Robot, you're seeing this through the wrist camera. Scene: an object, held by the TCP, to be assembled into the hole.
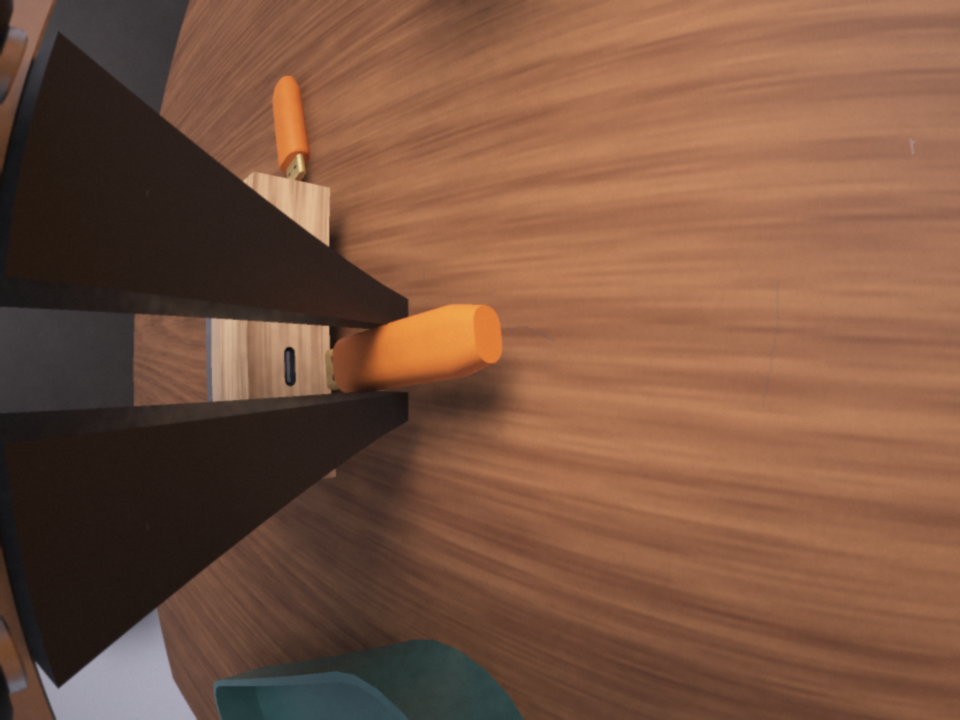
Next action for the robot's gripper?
Tilt the object's tail end 4.2° toward the bottom of the picture, pivoting on its tip. Shift the object 2 mm toward the top of the picture and 5 mm nearer to the camera. Then push it straight in.

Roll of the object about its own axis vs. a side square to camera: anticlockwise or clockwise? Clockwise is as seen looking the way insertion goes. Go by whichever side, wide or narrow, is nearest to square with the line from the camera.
Clockwise
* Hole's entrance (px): (289, 366)
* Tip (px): (330, 370)
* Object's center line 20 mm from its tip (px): (388, 356)
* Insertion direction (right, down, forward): [-0.74, 0.06, 0.67]
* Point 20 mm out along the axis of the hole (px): (338, 360)
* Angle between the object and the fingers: 70.7°
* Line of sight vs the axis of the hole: 26.7°
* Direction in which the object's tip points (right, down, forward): [-0.73, 0.13, 0.67]
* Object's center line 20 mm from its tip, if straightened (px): (388, 364)
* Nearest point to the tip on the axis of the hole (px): (309, 364)
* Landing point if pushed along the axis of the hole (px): (310, 371)
